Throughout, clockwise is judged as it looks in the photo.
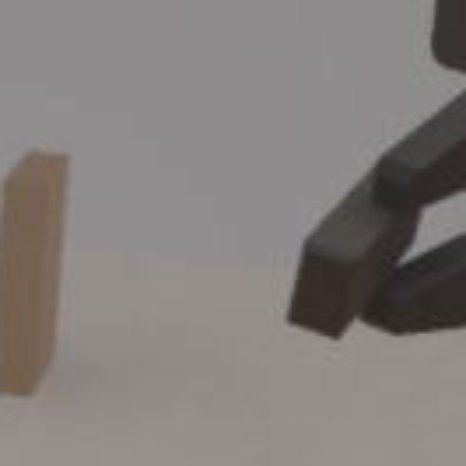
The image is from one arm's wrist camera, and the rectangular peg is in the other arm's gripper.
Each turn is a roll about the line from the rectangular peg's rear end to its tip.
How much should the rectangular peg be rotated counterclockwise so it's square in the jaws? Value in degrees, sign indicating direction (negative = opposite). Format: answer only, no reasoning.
+6

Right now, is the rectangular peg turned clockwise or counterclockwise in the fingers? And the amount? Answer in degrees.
6 degrees clockwise
